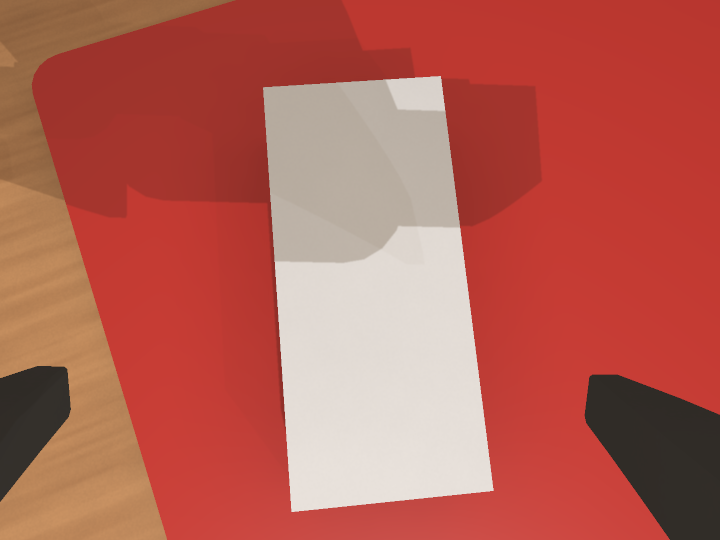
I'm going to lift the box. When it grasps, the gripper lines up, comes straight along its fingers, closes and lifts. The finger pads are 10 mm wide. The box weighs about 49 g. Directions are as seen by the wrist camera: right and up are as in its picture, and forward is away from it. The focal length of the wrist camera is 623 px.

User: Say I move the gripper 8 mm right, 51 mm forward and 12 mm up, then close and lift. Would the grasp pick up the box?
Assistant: Yes.

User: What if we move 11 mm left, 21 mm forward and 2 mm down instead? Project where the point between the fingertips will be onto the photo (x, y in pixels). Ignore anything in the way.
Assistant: (285, 384)

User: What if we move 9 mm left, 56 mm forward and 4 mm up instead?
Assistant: (309, 337)

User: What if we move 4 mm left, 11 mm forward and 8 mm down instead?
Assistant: (313, 422)

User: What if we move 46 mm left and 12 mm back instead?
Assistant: (45, 407)

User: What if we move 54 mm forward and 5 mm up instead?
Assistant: (341, 335)
